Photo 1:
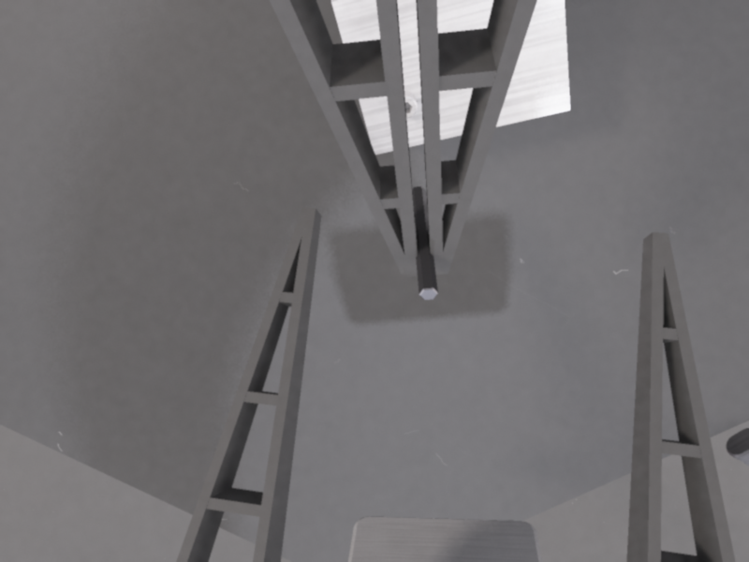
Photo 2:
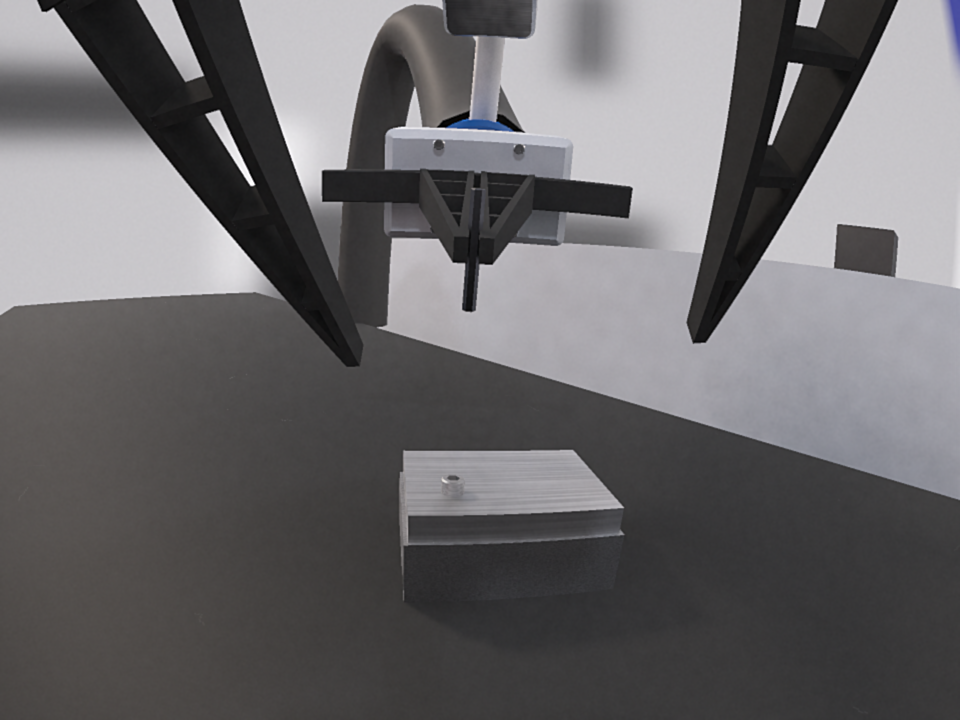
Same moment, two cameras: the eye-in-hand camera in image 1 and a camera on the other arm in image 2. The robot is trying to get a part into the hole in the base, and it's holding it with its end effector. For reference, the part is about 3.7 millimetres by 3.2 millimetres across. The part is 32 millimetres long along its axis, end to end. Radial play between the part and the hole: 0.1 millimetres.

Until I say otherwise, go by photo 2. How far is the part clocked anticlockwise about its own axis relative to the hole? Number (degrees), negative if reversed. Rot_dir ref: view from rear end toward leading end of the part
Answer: -8

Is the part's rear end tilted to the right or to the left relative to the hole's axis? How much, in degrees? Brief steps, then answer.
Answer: Leading end at (468, 310)
30 mm back along its center line: (478, 195)
If it were straight, that would be at (475, 195)
The difference has a component of 2.1 px to the right
At about 3.96 px/mm, that's 2.1 / 3.96 = 0.5 mm
Its rear end leans asin(0.5 / 30) = 1° that way, so its leading end points to the left
Final answer: right, 1°

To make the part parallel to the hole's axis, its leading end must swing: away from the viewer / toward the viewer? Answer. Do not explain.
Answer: toward

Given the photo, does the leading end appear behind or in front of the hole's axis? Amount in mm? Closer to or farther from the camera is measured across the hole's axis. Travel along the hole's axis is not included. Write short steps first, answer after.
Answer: Photo 2: leading end at (468, 310), hole at (453, 478)
Photo 1: leading end at (418, 191), hole at (405, 108)
Let g be the gap along the axis, d the offset away from photo 2's camera, and s the offset to the right in photo 2
s ≈ 1.8 mm
In photo 2 it looks 43.1 mm out along the axis: 0.91 g + 0.41 d = 43.1
In photo 1 it looks 18.5 mm out along the axis: 0.36 g - 0.93 d - 0.03 s = 18.5
Solving: g = 48.0 mm, d = -1.4 mm
Final answer: in front, 1.4 mm

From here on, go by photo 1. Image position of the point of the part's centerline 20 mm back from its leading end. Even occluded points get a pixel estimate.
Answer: (424, 252)

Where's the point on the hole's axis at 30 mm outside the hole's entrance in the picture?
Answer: (408, 152)

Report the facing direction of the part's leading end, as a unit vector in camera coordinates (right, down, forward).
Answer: [-0.01, -0.73, 0.68]

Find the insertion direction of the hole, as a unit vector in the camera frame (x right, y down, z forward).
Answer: [0.02, -0.61, 0.79]

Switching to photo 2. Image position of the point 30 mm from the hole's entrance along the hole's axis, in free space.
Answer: (458, 376)

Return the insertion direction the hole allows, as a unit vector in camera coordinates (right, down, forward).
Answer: [-0.06, 0.98, 0.20]

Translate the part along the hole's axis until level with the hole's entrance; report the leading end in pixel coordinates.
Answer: (459, 480)

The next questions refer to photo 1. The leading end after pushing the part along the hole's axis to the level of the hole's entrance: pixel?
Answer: (412, 111)
